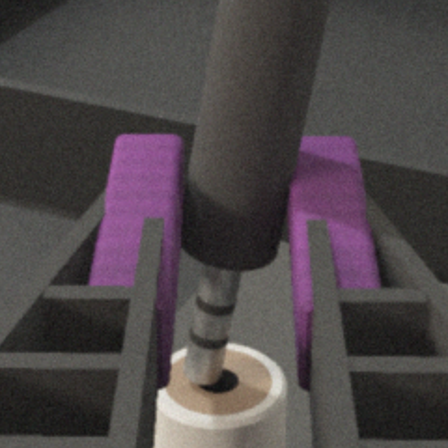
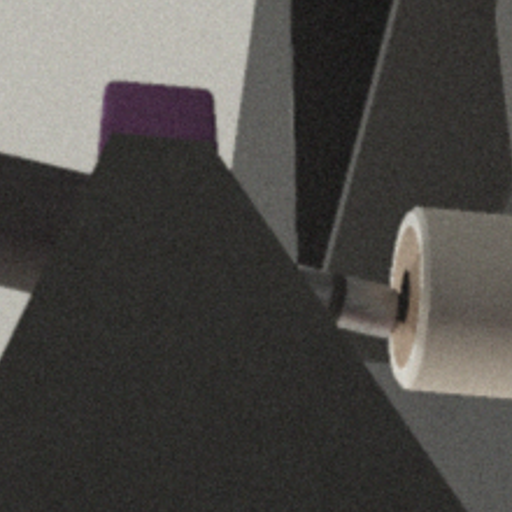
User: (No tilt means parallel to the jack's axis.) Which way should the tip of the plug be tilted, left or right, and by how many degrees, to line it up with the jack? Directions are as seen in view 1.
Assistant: Right, 9 degrees
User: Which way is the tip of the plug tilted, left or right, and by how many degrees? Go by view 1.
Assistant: Left, 9 degrees
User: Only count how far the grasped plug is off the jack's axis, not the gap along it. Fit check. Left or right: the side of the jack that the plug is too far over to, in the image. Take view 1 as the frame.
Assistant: Left
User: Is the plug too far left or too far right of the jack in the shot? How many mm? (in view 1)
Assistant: Left, 1.5 mm
